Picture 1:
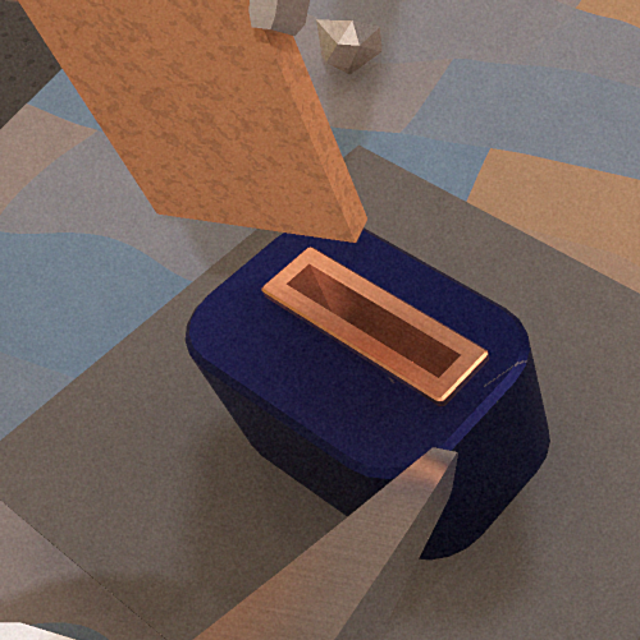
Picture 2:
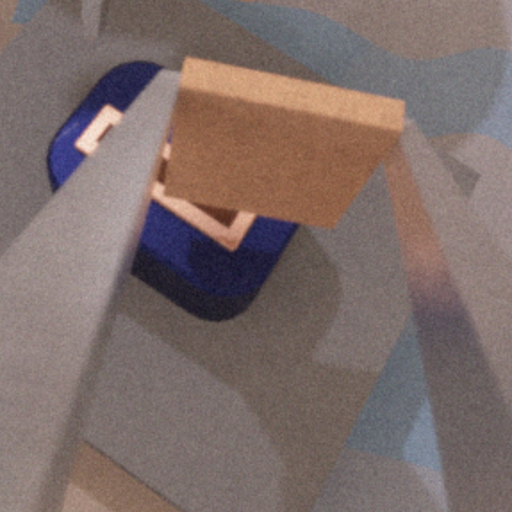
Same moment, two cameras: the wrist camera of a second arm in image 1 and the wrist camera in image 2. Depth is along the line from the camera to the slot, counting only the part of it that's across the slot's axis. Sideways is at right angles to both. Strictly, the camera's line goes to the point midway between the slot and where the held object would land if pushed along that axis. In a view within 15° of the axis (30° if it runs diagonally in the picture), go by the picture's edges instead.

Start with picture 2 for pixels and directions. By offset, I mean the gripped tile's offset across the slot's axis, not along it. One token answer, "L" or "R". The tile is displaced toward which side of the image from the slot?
R
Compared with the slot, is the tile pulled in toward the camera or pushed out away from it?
Pulled in
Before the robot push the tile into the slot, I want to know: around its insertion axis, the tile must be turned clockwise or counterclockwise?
Clockwise
